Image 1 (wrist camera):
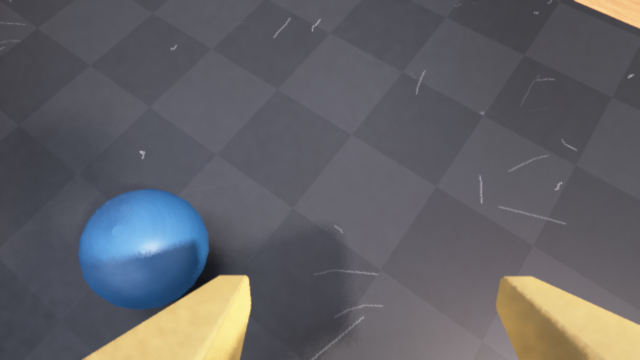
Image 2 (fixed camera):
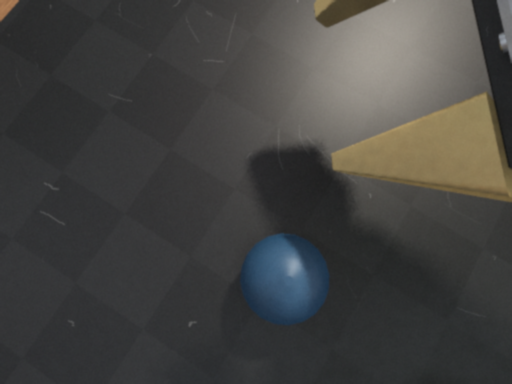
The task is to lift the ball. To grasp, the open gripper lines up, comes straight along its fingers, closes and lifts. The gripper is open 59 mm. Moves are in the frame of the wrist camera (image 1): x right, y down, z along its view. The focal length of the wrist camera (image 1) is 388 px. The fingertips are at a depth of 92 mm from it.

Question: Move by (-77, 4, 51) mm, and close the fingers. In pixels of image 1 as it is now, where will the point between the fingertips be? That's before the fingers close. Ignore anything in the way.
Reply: (146, 263)

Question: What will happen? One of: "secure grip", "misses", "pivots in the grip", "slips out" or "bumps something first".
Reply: secure grip

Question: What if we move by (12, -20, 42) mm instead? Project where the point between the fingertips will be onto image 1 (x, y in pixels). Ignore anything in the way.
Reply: (390, 198)

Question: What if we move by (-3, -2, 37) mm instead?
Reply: (348, 255)
